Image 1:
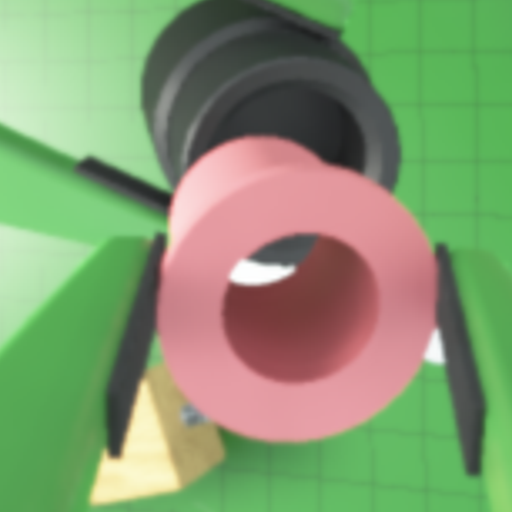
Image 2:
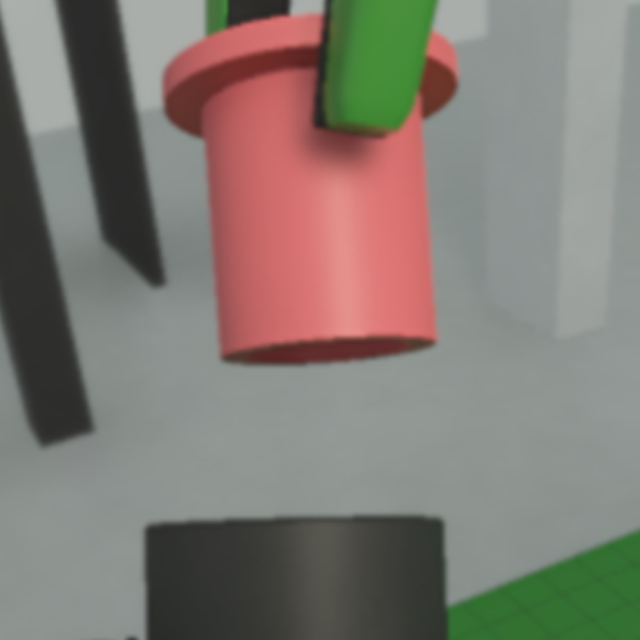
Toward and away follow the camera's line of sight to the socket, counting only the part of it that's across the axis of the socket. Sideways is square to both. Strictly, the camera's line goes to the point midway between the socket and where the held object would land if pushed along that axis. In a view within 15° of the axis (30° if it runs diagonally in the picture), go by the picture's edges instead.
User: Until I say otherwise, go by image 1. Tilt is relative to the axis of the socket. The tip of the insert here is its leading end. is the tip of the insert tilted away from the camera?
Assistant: yes
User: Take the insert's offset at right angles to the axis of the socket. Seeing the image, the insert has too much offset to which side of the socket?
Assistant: The left
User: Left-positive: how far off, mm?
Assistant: 6 mm
